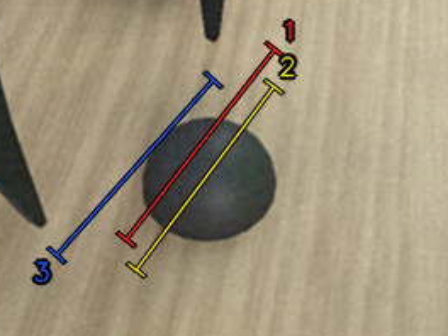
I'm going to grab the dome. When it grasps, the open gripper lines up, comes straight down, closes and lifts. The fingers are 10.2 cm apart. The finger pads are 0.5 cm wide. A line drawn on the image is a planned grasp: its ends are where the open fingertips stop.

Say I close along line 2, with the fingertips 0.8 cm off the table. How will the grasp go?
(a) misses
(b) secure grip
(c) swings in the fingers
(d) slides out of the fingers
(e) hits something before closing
b
